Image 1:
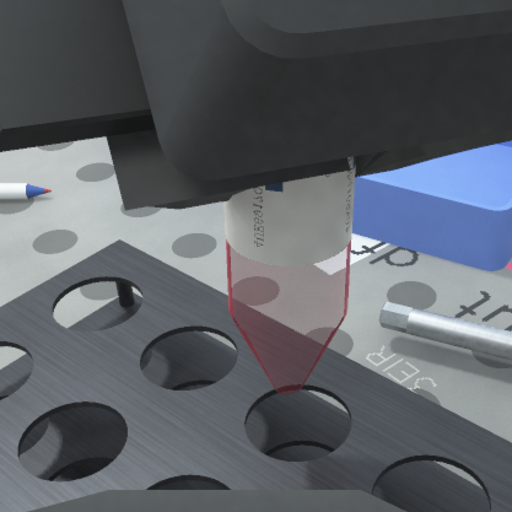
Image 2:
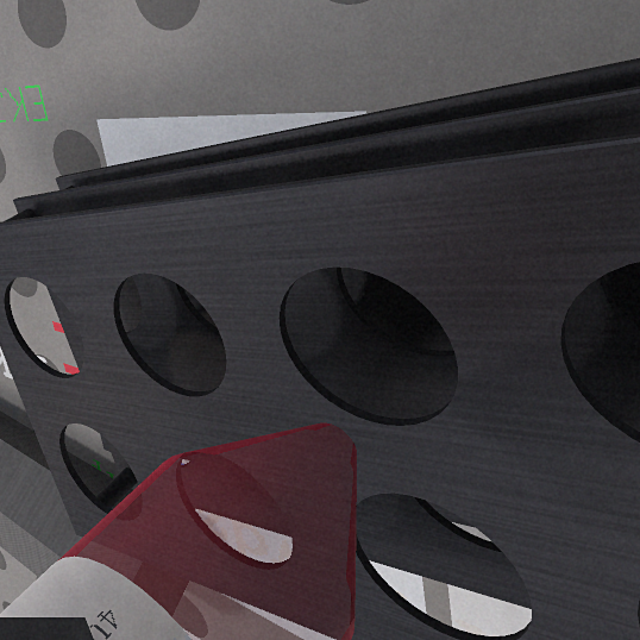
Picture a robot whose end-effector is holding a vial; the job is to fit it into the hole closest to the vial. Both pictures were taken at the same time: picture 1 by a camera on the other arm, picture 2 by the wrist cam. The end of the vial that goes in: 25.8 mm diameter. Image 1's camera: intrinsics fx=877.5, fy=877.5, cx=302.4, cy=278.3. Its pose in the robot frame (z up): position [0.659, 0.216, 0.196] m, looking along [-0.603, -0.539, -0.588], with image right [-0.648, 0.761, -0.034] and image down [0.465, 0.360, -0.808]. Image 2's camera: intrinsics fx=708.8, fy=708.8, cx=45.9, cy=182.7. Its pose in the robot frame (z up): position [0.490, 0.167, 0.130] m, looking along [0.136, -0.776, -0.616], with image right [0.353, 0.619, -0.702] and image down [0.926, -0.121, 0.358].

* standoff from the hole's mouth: 17 mm
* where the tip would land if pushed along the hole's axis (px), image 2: [384, 378]
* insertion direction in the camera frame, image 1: [0.03, 0.81, 0.59]
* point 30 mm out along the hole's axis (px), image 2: [258, 467]
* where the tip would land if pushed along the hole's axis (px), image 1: [291, 437]
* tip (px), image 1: [287, 385]
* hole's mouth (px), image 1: [298, 421]
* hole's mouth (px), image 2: [360, 347]
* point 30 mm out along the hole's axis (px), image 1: [293, 327]
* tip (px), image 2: [333, 444]

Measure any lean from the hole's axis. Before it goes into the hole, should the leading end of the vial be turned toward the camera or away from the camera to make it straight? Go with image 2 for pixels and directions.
toward

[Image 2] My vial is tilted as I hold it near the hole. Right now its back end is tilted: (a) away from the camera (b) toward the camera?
b
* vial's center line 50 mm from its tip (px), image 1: [288, 197]

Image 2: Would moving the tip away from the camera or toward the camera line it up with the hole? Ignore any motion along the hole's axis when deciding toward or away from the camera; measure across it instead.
toward
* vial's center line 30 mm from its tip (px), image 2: [208, 595]

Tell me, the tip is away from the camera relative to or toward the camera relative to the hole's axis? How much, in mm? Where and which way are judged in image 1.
toward, 5 mm

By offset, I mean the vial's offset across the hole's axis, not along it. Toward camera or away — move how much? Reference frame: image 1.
5 mm away from the camera.

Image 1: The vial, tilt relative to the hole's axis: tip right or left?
left
